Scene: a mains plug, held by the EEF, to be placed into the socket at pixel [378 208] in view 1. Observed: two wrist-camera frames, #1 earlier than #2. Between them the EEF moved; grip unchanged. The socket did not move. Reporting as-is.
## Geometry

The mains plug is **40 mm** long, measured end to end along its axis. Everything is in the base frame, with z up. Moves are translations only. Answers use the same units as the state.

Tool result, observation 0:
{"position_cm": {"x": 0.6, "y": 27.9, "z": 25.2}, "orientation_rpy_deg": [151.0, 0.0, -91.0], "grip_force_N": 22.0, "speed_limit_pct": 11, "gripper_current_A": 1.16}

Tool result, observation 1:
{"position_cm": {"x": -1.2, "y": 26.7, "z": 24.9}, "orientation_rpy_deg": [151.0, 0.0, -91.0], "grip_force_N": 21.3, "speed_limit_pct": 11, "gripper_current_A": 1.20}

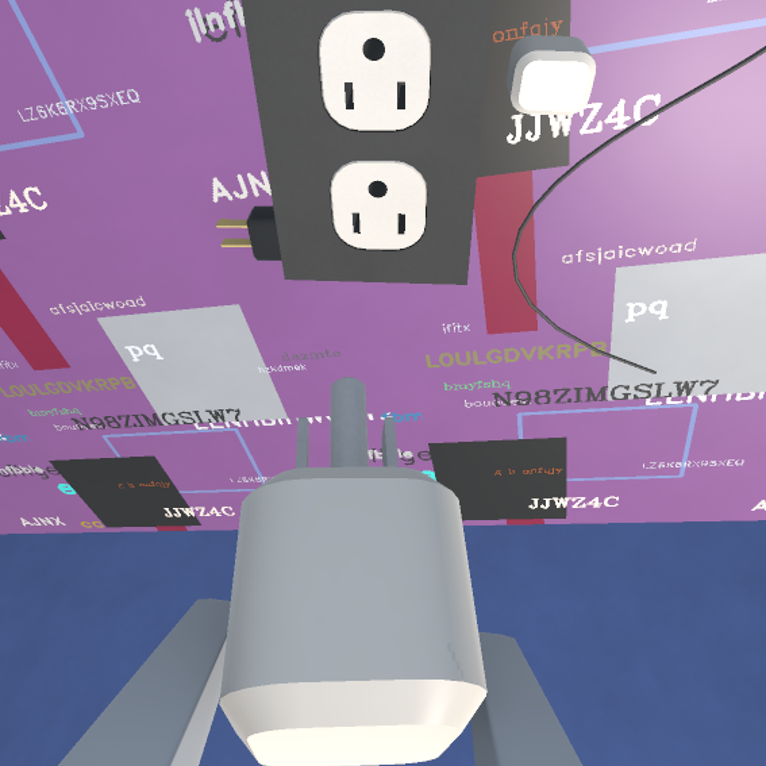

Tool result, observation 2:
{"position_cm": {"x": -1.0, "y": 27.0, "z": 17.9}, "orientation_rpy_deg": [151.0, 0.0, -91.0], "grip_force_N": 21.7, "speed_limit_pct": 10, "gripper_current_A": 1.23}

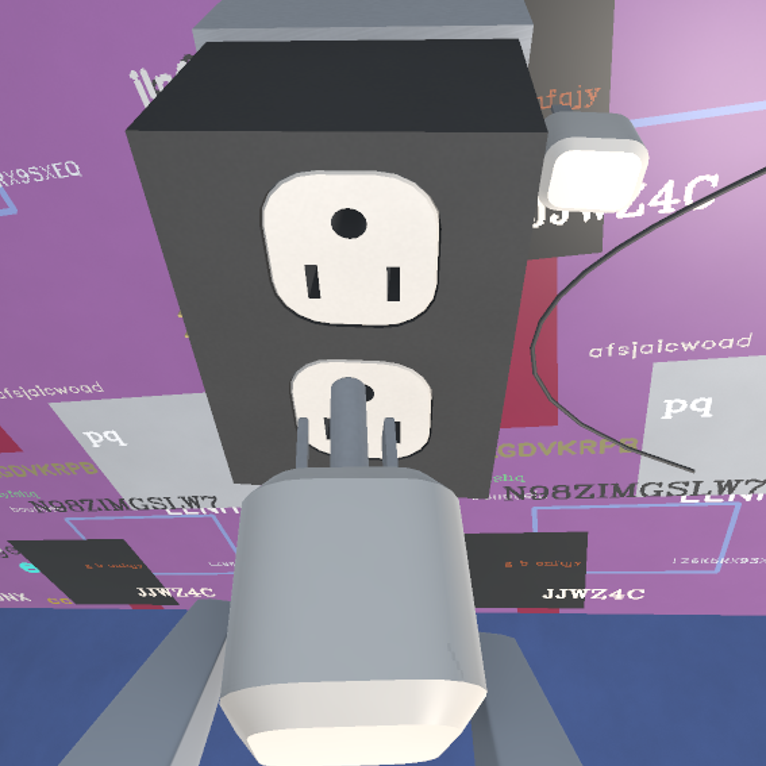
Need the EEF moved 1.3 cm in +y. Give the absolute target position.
{"x": -1.0, "y": 28.3, "z": 17.9}
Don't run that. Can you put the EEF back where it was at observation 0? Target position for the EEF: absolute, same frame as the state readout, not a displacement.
{"x": 0.6, "y": 27.9, "z": 25.2}
